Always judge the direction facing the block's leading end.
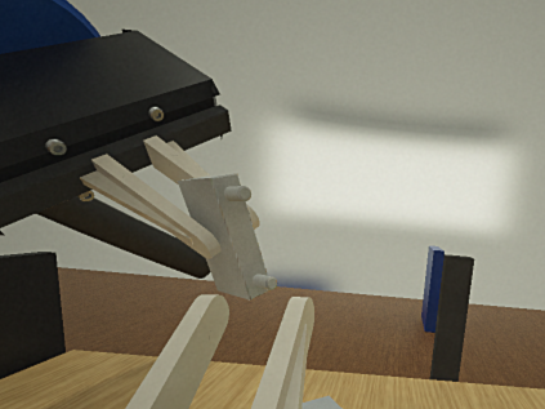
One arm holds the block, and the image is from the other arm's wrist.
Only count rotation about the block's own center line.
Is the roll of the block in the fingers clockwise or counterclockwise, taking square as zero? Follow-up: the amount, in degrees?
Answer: clockwise, 15°
